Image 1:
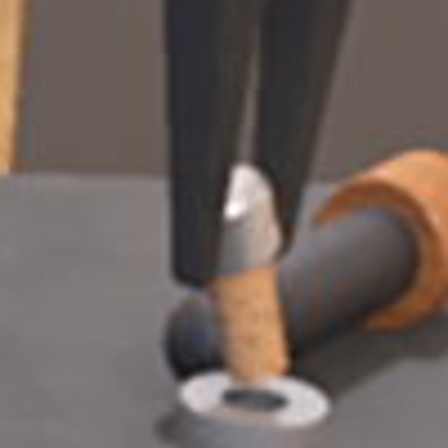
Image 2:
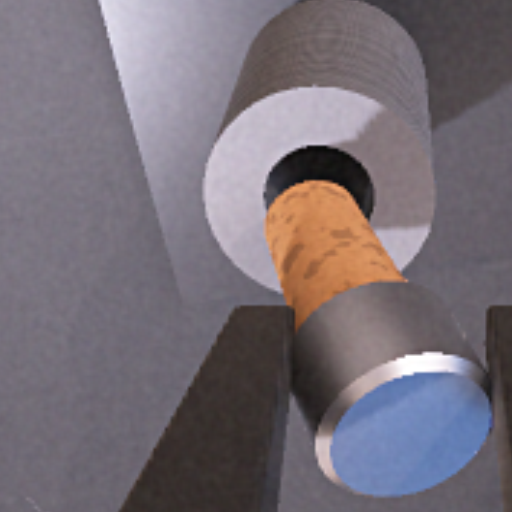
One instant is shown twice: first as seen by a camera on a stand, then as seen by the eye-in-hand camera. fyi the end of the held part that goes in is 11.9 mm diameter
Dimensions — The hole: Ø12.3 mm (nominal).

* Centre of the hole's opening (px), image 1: (254, 399)
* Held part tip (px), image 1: (257, 368)
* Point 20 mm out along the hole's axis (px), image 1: (267, 287)
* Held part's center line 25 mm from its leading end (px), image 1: (228, 238)
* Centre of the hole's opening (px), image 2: (319, 197)
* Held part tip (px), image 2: (310, 221)
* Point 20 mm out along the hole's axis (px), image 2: (308, 281)
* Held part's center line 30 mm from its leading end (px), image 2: (397, 404)
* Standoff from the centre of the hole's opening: 5.3 mm
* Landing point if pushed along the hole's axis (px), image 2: (313, 201)
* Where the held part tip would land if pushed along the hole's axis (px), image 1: (253, 397)
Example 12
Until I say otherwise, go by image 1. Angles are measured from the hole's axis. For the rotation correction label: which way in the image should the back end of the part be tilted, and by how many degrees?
Right, 17.0°
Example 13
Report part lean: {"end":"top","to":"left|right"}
{"end":"top","to":"left"}
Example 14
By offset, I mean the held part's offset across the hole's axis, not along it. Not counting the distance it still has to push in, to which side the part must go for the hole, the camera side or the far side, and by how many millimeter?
To the camera side, 0.8 mm.
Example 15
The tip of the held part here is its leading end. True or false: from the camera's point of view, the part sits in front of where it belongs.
False
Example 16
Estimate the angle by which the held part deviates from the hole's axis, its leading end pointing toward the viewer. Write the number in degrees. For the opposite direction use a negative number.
-10.9
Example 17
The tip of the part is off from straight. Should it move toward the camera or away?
toward
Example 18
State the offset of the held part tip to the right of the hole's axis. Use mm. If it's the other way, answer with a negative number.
-0.2
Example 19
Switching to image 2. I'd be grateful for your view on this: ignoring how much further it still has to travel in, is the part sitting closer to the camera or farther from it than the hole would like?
farther
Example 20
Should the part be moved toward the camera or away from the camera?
toward the camera
